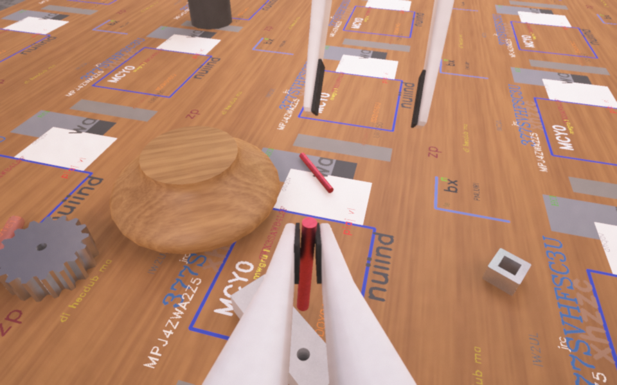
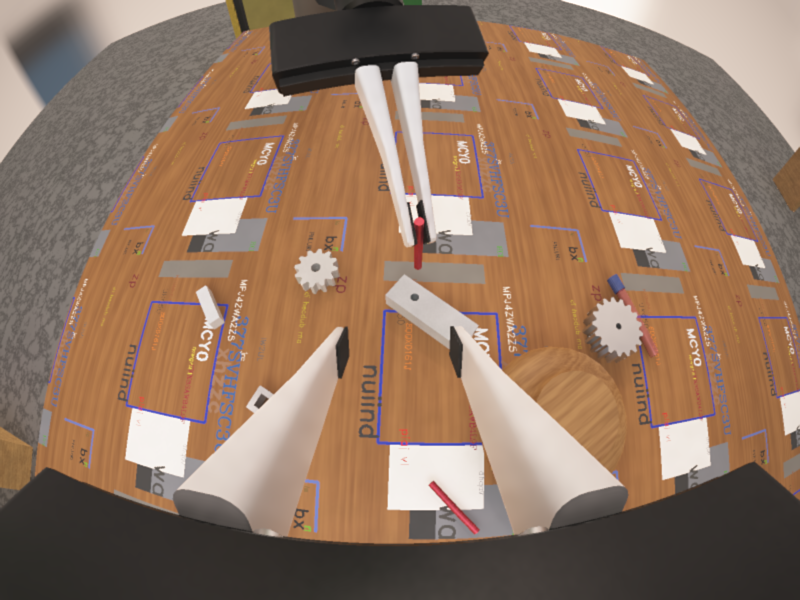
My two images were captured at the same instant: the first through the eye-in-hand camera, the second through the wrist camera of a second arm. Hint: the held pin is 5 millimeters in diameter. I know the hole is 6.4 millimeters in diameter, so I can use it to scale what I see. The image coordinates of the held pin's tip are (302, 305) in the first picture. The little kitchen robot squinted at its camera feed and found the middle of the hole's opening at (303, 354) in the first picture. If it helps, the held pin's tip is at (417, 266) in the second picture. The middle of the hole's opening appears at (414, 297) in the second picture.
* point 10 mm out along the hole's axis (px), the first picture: (303, 344)
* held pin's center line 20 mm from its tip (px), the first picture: (305, 274)
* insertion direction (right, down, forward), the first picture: [-0.01, 0.73, 0.68]
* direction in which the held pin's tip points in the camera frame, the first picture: [-0.06, 0.76, 0.65]
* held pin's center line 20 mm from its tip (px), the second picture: (418, 249)
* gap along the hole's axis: 42.6 mm
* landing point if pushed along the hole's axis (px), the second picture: (415, 297)
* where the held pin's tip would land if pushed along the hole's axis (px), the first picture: (302, 354)

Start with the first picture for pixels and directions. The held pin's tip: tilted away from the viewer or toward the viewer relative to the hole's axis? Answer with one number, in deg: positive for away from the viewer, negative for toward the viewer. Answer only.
-2

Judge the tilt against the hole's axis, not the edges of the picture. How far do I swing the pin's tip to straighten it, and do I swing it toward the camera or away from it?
2°, away from the camera

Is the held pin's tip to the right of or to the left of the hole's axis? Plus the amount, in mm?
left, 0.4 mm

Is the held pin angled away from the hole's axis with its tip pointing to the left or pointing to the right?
left

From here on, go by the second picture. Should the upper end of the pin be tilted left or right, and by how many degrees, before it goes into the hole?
Right, 2 degrees

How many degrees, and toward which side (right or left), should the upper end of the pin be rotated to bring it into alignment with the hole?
2° to the right
